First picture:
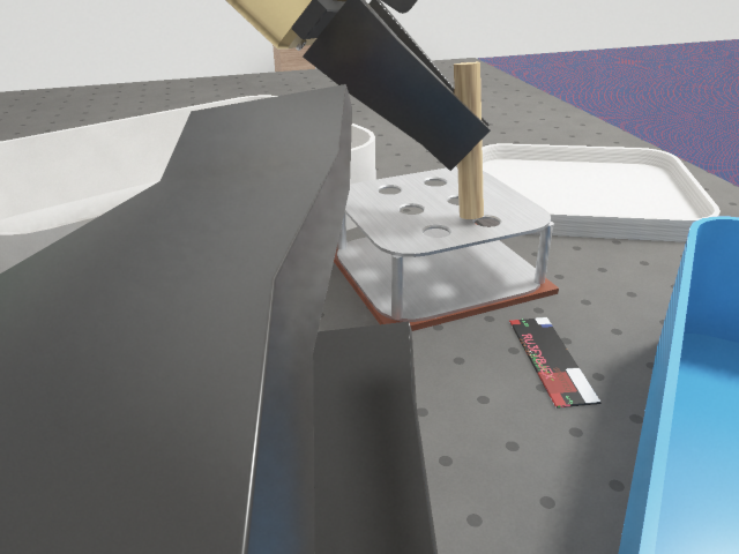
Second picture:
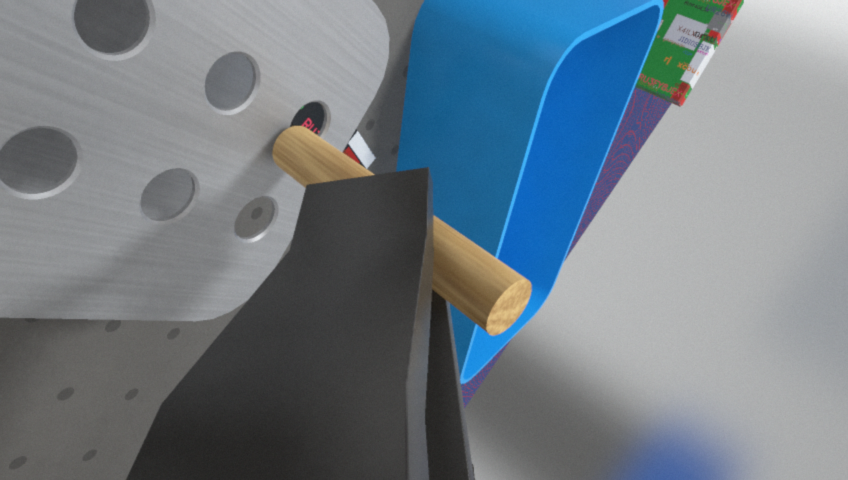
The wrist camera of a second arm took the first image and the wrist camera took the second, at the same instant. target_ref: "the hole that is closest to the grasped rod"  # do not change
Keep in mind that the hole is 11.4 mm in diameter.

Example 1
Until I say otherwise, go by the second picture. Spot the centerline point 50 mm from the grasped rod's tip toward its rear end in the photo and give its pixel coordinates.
(449, 263)
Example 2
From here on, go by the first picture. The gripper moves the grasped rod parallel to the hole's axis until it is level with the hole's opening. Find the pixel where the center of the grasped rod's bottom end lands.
(471, 220)
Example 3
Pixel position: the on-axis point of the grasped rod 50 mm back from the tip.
(467, 99)
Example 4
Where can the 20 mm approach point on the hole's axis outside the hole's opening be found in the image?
(491, 178)
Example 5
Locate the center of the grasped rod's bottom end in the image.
(471, 215)
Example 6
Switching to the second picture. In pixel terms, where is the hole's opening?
(310, 126)
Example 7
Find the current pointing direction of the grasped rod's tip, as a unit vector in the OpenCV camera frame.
[-0.67, -0.49, 0.56]
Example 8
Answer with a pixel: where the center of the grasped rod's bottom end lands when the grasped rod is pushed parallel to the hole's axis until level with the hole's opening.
(287, 144)
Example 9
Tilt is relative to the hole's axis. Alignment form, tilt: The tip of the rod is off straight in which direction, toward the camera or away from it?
The tip is off straight by 10° away from the camera.
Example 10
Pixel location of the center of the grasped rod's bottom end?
(294, 148)
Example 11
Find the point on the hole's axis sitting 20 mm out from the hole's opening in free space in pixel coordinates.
(373, 166)
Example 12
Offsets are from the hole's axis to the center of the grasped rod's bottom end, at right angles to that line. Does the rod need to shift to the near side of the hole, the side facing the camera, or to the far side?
far
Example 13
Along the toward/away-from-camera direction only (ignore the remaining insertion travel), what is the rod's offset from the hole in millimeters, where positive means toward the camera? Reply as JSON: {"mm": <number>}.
{"mm": 3.1}
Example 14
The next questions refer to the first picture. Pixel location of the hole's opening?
(487, 220)
